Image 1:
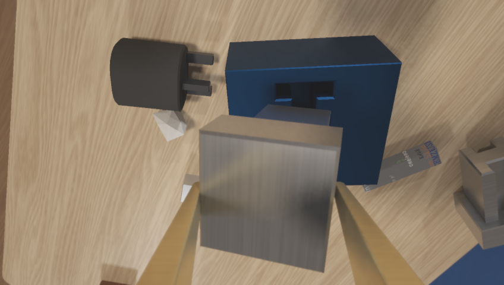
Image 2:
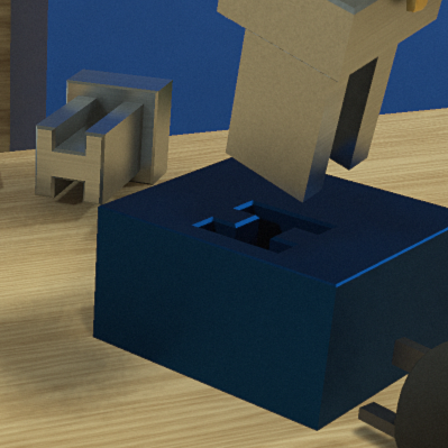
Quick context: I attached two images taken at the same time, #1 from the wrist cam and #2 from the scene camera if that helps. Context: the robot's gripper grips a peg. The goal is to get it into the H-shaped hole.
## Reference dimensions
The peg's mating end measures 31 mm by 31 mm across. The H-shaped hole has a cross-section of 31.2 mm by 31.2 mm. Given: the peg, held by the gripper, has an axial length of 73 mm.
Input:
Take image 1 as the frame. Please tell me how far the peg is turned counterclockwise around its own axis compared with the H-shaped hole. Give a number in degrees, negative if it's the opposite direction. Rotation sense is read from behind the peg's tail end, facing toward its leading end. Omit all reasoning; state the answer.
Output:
-3
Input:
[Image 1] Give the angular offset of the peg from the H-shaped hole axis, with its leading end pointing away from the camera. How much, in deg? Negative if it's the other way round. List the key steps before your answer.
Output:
Leading end at [296, 136]
50 mm back along its center line: [276, 175]
If it were straight, that would be at [310, 205]
The difference has a component of 30.9 px closer to the camera
At about 1.97 px/mm, that's 30.9 / 1.97 = 15.7 mm
Its tail end leans asin(15.7 / 50) = 18° that way, so its leading end points farther from the camera
=> 18
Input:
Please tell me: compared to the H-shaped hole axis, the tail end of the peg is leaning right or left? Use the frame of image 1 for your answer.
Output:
Left
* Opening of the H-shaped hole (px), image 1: [304, 109]
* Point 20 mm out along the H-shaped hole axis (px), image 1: [309, 127]
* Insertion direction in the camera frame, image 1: [0.01, -0.55, 0.83]
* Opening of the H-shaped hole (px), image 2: [264, 225]
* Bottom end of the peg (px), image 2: [295, 158]
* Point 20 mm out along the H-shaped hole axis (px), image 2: [271, 165]
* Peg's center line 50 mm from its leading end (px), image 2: [325, 20]
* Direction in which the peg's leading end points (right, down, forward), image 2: [-0.01, 0.65, 0.76]
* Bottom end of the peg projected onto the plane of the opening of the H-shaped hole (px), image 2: [287, 228]
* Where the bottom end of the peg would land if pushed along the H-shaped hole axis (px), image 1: [292, 114]
